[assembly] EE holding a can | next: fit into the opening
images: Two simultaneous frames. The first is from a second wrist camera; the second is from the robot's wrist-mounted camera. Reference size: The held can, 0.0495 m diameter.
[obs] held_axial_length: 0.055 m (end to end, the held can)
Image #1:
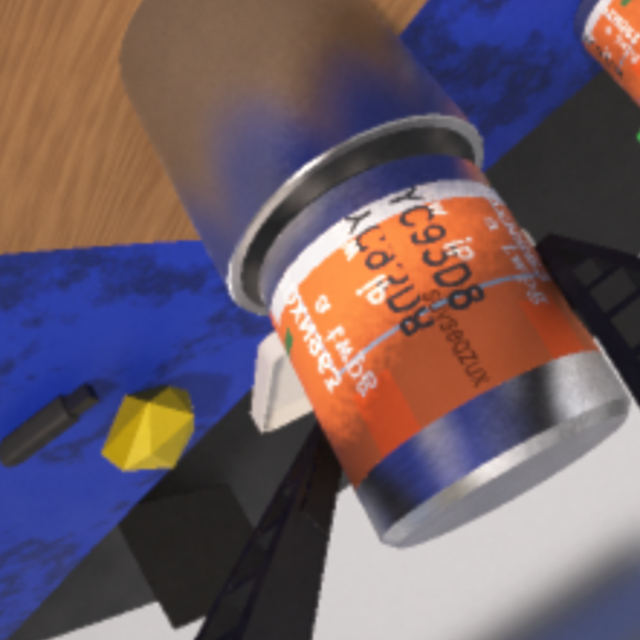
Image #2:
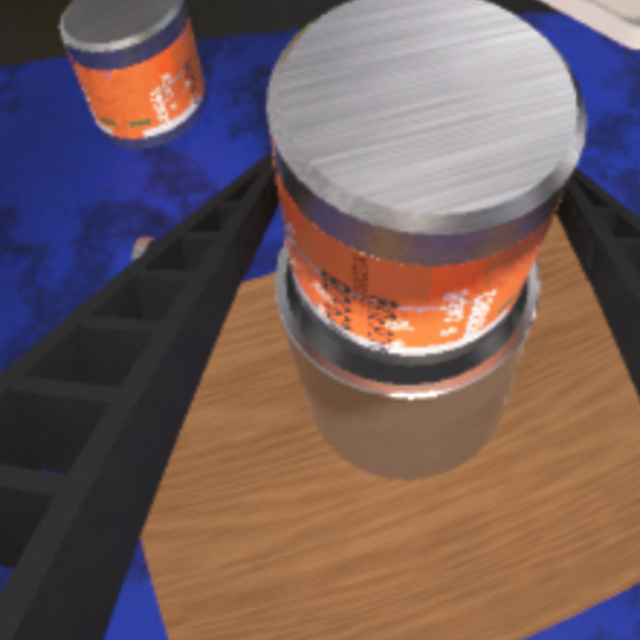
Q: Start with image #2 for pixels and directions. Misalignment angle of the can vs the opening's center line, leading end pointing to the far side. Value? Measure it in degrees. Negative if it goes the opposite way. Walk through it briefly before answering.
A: Leading end at (407, 260)
50 mm back along its center line: (427, 108)
If it were straight, that would be at (408, 88)
The difference has a component of 18.2 px to the near side
At about 4.36 px/mm, that's 18.2 / 4.36 = 4.2 mm
Its tail end leans asin(4.2 / 50) = 5° that way, so its leading end points to the far side
Answer: 5
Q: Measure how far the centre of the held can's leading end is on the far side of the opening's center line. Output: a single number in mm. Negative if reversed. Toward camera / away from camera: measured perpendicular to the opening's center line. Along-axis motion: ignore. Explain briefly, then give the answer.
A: Image #2: leading end at (407, 260), opening at (407, 272)
Image #1: leading end at (372, 236), opening at (362, 225)
Let g be the gap along the axis, d the offset away from image #2's camera, and s the offset to the right in image #2
s ≈ -0.1 mm
In image #2 it looks 2.7 mm out along the axis: 0.53 g + 0.85 d = 2.7
In image #1 it looks 2.9 mm out along the axis: 0.9 g + 0.43 d + 0.1 s = 2.9
Solving: g = 2.4 mm, d = 1.7 mm
Answer: 1.7
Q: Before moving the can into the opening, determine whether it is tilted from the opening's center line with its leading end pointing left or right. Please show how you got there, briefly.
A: Leading end at (407, 260)
50 mm back along its center line: (427, 108)
If it were straight, that would be at (408, 88)
The difference has a component of 18.5 px right
At about 6.31 px/mm, that's 18.5 / 6.31 = 2.9 mm
Its tail end leans asin(2.9 / 50) = 3° that way, so its leading end points left
Answer: left
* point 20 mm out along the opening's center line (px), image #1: (417, 305)
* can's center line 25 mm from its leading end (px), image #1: (432, 341)
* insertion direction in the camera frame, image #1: [-0.55, -0.80, 0.24]
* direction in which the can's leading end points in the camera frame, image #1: [-0.48, -0.82, 0.31]
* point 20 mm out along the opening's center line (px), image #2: (407, 217)
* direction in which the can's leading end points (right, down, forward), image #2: [-0.10, 0.57, 0.81]
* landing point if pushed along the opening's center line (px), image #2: (407, 266)
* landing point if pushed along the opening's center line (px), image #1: (366, 227)
